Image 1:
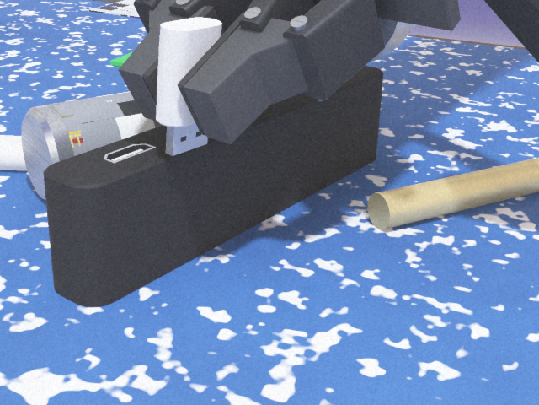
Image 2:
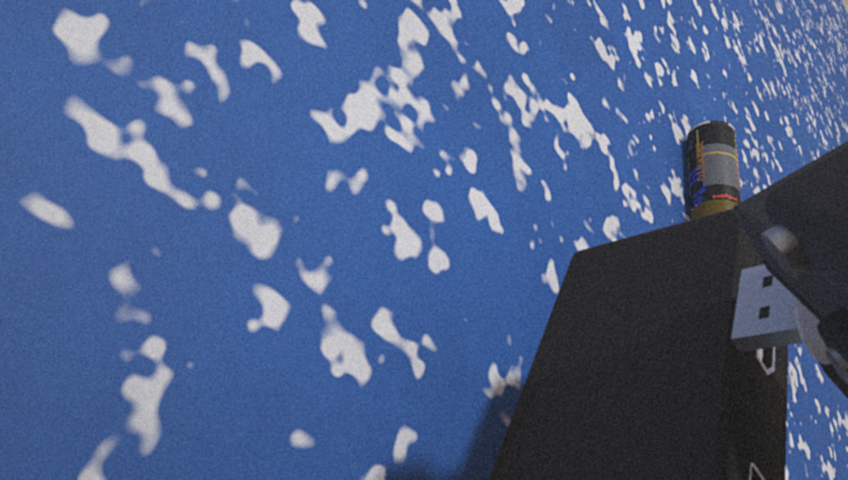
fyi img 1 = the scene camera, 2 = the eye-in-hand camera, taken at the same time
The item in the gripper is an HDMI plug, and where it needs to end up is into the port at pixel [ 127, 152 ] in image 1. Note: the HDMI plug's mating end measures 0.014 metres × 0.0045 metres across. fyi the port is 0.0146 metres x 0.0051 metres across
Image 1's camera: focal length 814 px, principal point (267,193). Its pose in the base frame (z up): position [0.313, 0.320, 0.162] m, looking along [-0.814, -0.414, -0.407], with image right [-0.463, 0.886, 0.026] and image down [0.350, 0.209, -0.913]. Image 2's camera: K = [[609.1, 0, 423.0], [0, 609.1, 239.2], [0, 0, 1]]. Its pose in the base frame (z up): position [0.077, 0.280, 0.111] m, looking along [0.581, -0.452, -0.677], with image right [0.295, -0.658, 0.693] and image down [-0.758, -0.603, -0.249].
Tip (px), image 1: (184,148)
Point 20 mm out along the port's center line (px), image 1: (124,83)
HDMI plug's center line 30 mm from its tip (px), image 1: (190,42)
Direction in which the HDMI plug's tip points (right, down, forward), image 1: [-0.10, 0.90, 0.42]
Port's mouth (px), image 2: (766,332)
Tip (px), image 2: (742,313)
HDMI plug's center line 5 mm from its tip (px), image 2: (779,306)
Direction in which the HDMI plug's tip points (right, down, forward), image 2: [-0.64, 0.28, 0.72]
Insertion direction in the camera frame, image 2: [-0.69, 0.25, 0.68]
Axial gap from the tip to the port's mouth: 2.1 mm
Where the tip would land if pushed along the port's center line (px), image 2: (727,315)
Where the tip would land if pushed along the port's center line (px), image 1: (184,155)
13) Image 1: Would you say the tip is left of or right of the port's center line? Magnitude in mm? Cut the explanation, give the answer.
Right, 15.8 mm
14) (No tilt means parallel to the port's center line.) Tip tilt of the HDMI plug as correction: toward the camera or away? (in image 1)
As correction, the tip should be tilted 2° toward the camera.
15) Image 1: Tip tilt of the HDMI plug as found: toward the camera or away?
As found, the tip is tilted 2° away from the camera.
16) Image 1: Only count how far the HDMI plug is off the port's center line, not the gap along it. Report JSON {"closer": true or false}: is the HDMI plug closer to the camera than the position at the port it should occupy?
{"closer": true}
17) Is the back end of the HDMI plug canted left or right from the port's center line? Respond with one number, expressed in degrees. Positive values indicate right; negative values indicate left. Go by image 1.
4
